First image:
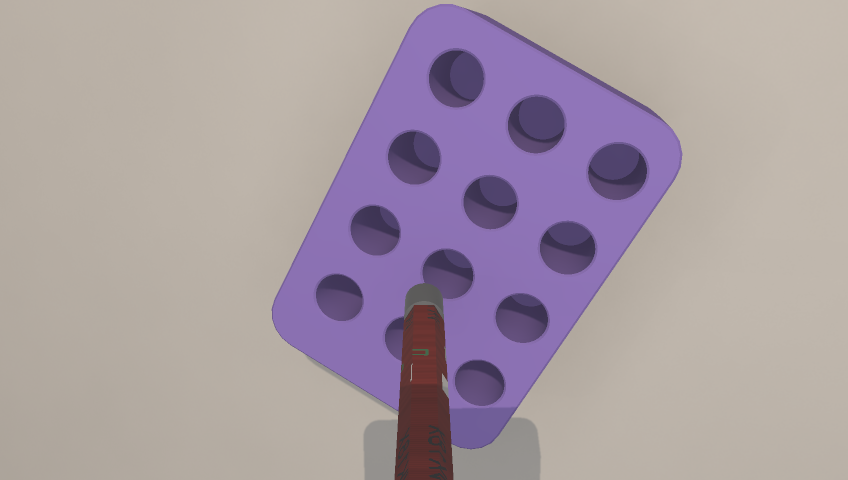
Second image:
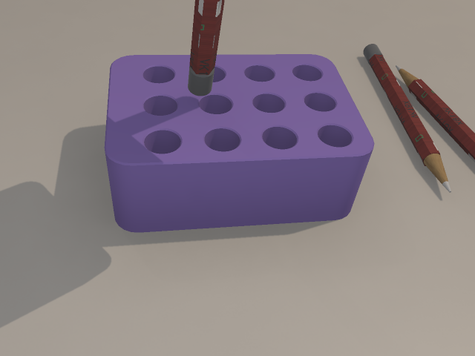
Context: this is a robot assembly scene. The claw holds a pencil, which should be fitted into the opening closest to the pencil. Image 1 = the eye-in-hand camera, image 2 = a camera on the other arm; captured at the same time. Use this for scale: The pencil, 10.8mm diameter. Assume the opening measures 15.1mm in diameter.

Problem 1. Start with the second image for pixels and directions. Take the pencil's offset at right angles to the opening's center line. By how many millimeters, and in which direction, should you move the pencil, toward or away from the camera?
1.2 mm toward the camera

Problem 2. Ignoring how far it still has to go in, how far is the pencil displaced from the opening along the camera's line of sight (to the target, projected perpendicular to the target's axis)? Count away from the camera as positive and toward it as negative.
+1.2 mm

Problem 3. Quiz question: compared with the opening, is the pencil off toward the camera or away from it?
Away from it

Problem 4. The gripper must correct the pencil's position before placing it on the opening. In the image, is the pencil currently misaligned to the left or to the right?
To the left

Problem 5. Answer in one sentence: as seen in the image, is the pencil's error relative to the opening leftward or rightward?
Its error is leftward.

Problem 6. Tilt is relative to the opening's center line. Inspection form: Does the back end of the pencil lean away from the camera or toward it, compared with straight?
The back end leans 13° toward the camera.

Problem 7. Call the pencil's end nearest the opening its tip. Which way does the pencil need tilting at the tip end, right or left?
Right

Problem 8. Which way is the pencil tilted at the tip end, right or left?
Left

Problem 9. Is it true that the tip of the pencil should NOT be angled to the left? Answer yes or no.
yes
